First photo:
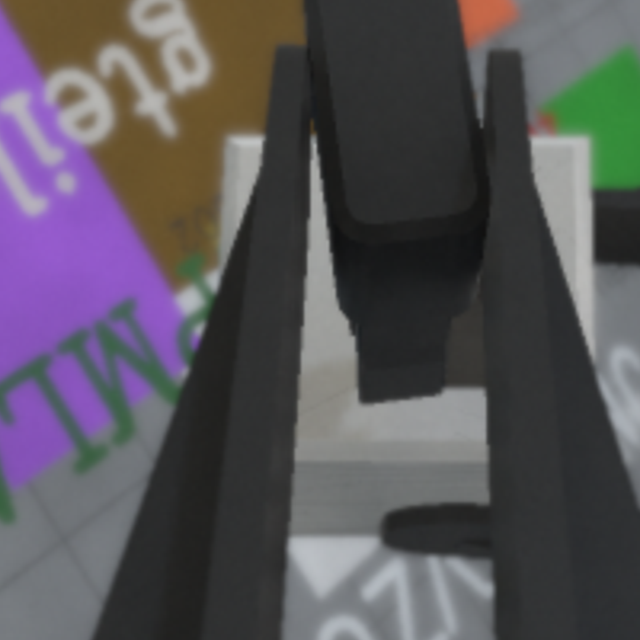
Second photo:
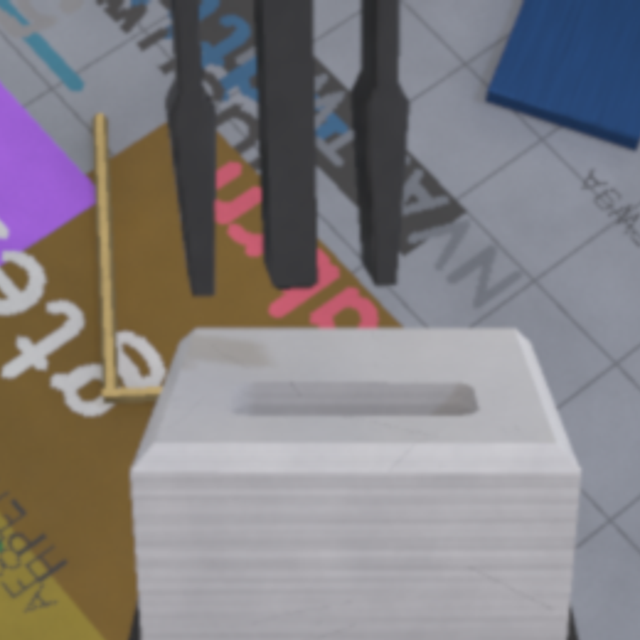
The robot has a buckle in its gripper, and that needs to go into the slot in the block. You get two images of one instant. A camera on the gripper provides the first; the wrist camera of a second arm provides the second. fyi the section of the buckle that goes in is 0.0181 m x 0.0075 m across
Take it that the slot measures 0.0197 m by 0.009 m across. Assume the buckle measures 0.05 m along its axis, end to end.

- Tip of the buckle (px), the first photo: [389, 313]
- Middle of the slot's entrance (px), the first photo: [459, 289]
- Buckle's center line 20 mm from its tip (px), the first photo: [390, 234]
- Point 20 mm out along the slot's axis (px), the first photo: [457, 209]
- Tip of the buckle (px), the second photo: [290, 278]
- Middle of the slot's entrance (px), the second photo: [352, 398]
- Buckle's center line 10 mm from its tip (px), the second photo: [286, 148]
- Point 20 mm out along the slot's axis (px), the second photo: [355, 130]
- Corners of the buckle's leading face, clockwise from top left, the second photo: [186, 271], [382, 260], [397, 285], [192, 297]
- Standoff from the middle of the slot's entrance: 0.008 m
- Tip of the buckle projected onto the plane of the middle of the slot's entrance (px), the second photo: [291, 376]
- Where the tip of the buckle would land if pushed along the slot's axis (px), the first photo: [393, 341]

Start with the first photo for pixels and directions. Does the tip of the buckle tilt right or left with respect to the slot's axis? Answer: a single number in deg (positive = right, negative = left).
-2.8

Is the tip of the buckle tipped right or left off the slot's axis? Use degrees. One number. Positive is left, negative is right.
2.8

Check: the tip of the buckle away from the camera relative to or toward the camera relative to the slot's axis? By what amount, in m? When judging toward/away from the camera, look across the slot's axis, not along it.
0.005 m toward

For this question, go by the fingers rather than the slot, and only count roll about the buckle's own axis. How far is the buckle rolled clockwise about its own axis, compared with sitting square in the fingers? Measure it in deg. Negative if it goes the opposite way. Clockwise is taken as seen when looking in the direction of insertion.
-8.7

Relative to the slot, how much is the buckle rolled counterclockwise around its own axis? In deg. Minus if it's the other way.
8.7

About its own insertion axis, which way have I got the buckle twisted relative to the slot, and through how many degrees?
Counterclockwise, through 8.7 degrees.

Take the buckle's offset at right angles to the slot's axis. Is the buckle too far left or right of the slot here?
left

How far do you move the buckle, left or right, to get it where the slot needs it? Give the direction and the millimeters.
7 mm right

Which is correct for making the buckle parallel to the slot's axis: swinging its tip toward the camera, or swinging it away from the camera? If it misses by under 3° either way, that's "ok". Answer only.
ok

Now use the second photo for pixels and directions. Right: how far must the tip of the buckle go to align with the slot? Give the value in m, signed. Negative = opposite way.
0.005

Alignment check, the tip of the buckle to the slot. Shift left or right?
Right

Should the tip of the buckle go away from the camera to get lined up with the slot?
No

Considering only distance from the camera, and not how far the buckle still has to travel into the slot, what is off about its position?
It is too far from the camera
